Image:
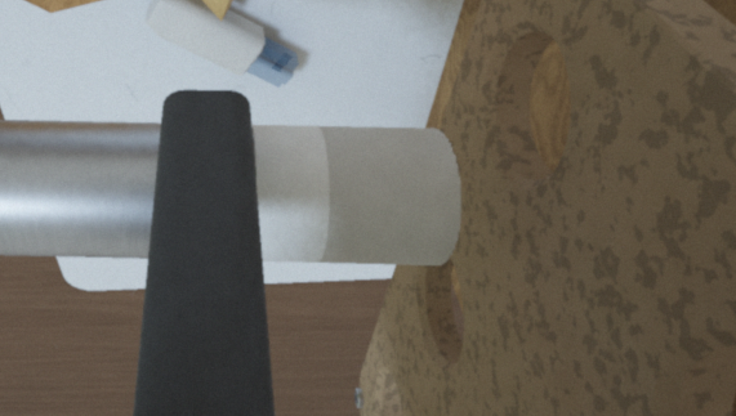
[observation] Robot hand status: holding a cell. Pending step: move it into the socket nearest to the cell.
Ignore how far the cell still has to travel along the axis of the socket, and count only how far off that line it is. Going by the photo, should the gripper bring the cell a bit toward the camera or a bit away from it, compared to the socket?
A bit away from the camera, 3 mm.
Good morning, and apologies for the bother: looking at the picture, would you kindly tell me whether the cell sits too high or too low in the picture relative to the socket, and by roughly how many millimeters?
Too low, by 12 mm
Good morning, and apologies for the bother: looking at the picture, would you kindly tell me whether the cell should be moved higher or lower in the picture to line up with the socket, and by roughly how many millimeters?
Higher, by 12 mm
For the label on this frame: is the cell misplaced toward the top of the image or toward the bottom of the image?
Bottom
